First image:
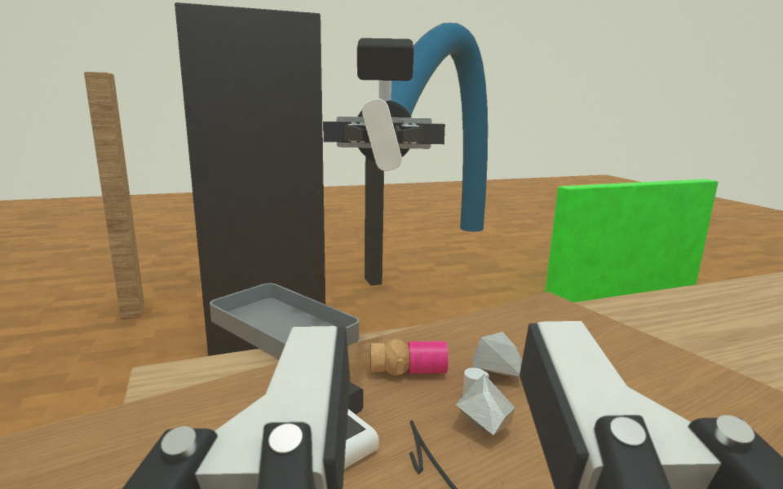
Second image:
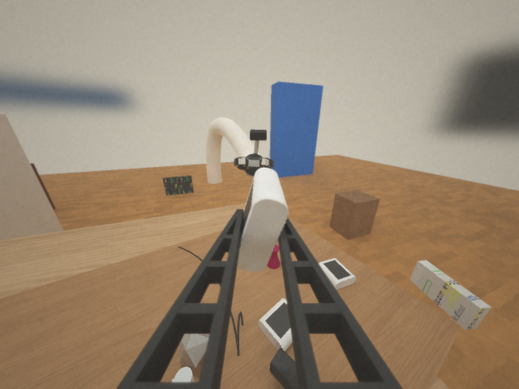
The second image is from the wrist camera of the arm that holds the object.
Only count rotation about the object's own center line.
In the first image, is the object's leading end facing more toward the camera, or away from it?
Toward
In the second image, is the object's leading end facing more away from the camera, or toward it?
Away
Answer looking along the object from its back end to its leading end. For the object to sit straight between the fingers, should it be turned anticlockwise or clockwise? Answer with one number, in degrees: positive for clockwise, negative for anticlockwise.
-17
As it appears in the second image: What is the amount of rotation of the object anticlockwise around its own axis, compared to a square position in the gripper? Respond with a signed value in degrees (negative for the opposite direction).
-17
